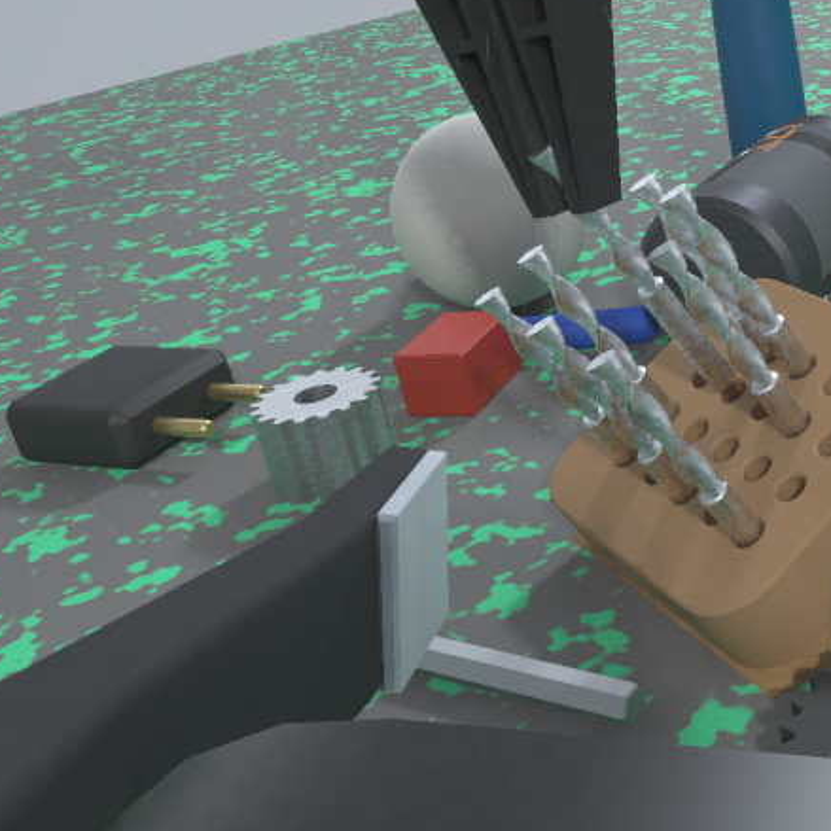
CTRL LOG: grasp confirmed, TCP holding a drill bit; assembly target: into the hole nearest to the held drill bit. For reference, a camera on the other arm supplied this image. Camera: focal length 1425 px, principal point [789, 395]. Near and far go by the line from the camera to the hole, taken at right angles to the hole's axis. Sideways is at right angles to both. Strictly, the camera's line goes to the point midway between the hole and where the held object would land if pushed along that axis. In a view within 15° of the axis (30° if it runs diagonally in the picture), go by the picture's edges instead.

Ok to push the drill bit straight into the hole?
Yes. It's lined up and straight, so slide it straight in.
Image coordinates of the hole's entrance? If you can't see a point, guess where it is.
[731, 390]
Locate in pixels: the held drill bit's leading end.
[725, 382]
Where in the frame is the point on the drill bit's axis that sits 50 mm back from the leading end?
[567, 183]
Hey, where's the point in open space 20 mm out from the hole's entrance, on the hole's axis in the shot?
[673, 317]
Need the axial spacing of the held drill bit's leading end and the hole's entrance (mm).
2 mm
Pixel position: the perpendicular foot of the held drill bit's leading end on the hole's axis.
[725, 382]
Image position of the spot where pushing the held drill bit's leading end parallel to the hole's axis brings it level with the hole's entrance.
[731, 390]
